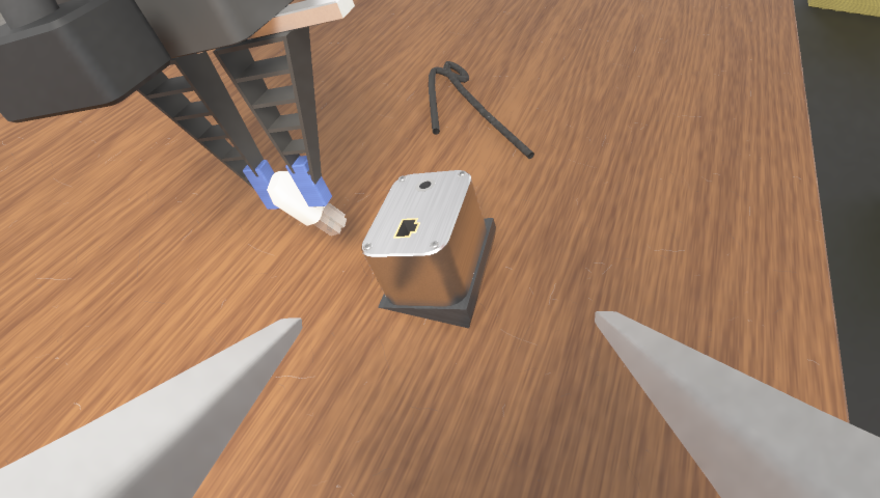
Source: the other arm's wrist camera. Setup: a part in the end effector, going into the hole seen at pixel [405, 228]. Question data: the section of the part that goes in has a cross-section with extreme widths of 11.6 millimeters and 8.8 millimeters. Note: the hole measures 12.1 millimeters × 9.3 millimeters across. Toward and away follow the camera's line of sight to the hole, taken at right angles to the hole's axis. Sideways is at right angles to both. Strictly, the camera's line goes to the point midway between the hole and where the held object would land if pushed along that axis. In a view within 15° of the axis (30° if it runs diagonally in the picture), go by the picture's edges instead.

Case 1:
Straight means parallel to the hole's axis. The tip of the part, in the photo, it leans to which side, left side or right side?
right
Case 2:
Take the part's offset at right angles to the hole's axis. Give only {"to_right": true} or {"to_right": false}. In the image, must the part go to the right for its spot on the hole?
{"to_right": true}
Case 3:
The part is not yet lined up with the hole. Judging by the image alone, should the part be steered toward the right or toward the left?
Toward the right
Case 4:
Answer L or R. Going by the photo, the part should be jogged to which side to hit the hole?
R
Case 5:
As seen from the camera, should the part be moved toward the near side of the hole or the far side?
near
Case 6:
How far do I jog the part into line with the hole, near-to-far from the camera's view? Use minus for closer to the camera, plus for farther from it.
-23 mm
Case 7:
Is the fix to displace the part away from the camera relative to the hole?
No
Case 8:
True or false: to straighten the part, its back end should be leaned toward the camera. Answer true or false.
false
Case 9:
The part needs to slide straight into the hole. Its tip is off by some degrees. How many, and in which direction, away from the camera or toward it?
3 degrees, away from the camera.
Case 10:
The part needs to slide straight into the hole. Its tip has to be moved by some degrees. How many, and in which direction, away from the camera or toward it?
3 degrees, toward the camera.
